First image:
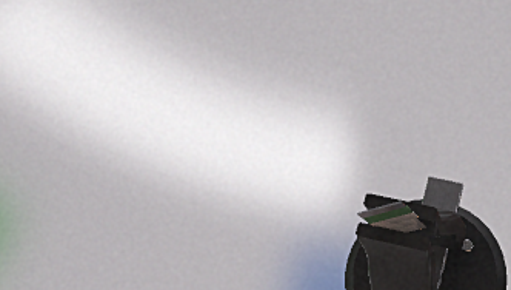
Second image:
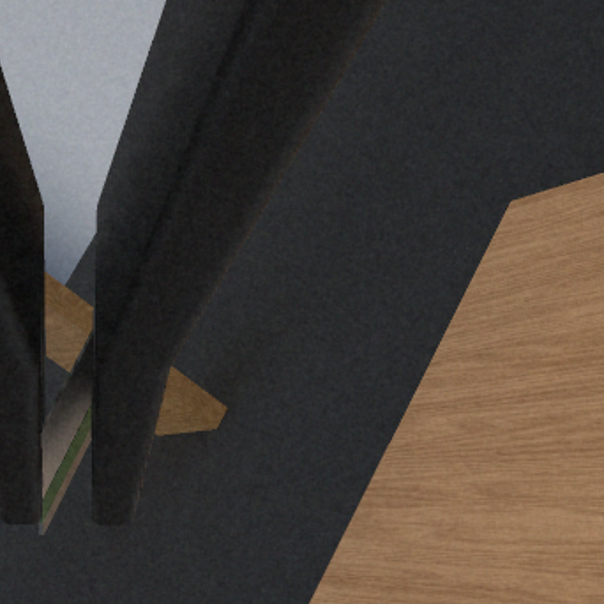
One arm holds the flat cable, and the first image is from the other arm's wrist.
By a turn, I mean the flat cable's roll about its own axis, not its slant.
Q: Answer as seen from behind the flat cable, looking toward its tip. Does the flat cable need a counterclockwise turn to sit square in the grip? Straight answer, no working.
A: yes

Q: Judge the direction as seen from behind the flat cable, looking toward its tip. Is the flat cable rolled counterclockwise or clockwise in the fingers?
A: clockwise

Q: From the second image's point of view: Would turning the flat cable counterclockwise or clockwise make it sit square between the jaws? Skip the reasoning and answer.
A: counterclockwise

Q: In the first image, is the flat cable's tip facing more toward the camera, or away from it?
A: toward
